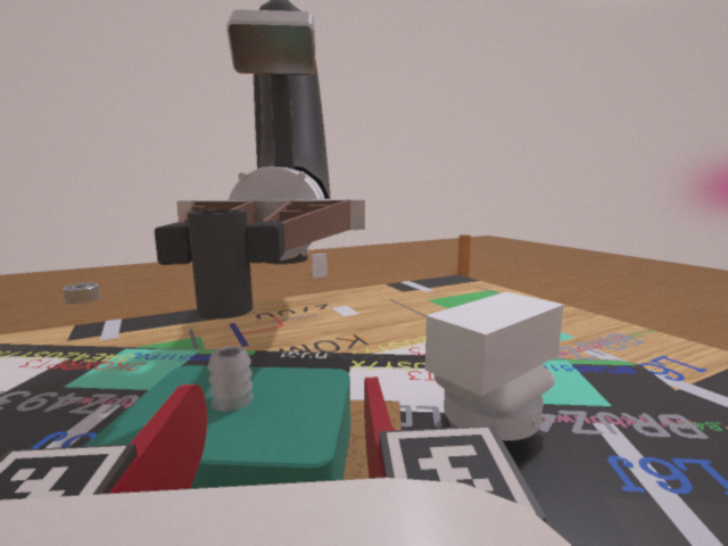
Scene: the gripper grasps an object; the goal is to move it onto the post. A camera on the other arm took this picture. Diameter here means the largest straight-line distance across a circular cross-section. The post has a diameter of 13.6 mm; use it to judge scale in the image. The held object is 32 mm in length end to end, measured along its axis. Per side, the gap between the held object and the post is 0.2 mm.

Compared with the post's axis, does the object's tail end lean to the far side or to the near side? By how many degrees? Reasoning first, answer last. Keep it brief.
If it were straight, the object would be seen about 74° from end-on
It's seen about 74° from end-on
Its tail end leans 74 - 74 = 0°
So: 0 degrees
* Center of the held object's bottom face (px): (225,311)
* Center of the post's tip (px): (228,352)
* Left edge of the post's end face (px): (211,354)
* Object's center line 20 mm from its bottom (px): (220,249)
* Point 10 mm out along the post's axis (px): (226,323)
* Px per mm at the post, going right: 3.2
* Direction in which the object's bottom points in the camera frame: [0.01, 0.98, 0.21]
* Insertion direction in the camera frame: [0.01, 0.98, 0.21]
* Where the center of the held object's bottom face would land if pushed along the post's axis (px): (229,352)
